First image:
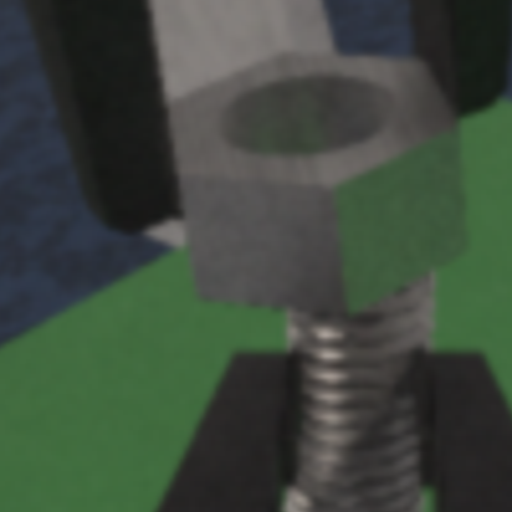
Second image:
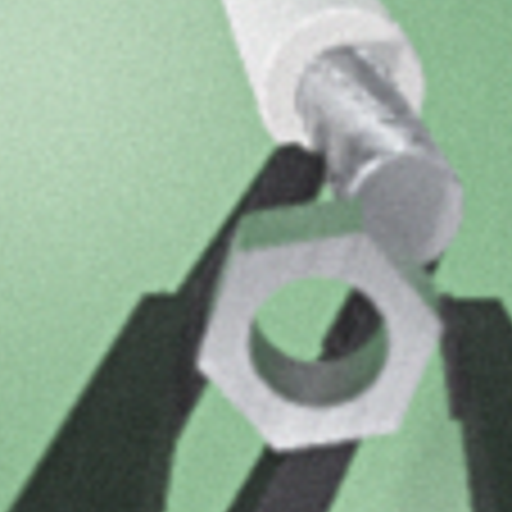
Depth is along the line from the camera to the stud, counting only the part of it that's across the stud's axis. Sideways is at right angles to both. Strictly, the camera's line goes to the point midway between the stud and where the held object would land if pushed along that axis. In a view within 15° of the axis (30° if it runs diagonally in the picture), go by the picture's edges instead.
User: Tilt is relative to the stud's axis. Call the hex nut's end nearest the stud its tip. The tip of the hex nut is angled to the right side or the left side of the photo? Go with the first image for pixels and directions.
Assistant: It is angled to the right side.
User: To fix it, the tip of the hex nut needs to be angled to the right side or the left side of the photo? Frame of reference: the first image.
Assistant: It needs to be angled to the left side.
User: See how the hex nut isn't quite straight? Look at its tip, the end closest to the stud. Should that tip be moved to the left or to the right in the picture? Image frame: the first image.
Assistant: Left
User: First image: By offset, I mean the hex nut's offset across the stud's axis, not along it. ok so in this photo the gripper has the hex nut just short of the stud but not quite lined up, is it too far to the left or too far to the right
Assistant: too far to the left
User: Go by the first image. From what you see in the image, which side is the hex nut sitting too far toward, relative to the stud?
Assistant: The left
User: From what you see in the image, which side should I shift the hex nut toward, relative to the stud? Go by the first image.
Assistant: The right
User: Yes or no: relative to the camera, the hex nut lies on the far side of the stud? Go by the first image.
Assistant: No
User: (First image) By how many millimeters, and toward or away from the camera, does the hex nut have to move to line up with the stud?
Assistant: 11 mm away from the camera.
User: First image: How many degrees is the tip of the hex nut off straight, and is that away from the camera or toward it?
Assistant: 4°, away from the camera
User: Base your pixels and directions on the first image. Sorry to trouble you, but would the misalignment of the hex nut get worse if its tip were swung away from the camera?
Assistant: Yes
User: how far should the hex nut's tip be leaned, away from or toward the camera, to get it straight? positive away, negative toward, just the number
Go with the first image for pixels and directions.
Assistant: -4°
